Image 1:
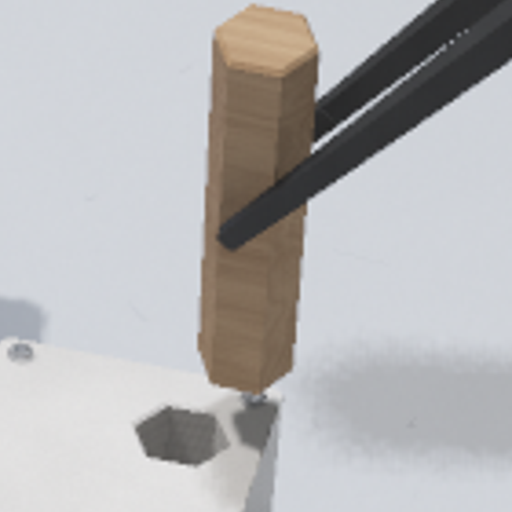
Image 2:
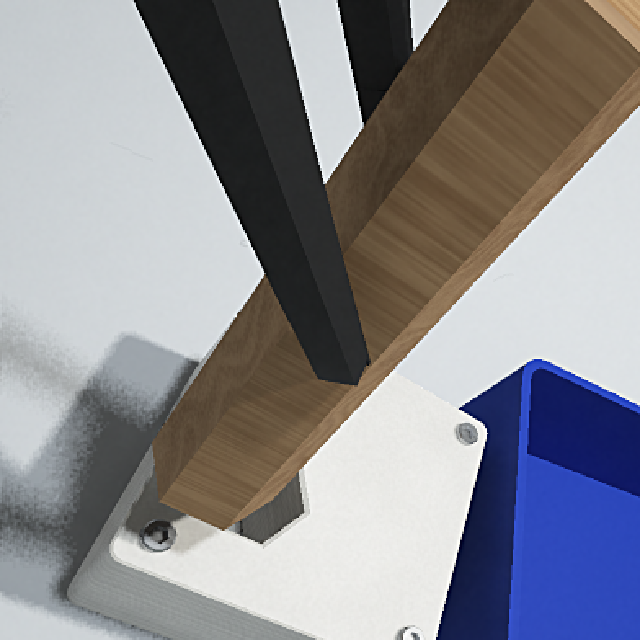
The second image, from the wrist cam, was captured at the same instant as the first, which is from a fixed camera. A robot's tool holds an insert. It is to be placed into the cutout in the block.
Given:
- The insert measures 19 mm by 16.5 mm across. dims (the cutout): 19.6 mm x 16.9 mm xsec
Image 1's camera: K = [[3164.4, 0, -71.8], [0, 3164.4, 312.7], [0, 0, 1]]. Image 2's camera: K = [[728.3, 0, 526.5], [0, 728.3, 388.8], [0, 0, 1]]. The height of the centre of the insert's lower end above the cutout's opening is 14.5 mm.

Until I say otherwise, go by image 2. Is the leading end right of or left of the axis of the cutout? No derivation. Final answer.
Left
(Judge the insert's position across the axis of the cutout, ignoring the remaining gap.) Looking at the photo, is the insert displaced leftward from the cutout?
Yes
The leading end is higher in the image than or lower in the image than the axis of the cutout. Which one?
Lower
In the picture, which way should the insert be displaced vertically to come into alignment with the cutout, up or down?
Up
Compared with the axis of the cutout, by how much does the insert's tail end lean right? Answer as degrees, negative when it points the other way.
1
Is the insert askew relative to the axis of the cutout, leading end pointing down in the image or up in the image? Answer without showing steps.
Down
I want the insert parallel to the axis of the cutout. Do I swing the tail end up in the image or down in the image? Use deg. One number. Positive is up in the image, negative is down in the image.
-12
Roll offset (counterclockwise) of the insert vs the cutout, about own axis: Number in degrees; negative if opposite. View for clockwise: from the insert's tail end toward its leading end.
-1
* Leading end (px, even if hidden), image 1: (245, 361)
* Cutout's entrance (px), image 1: (182, 433)
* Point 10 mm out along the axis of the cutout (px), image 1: (185, 393)
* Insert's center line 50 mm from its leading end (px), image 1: (257, 183)
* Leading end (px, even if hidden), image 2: (211, 475)
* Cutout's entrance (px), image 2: (256, 488)
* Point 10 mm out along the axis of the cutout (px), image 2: (278, 470)
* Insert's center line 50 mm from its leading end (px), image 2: (383, 260)
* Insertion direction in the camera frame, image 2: [-0.62, 0.38, 0.69]
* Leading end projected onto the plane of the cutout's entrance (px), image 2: (183, 502)
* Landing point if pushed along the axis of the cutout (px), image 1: (239, 420)
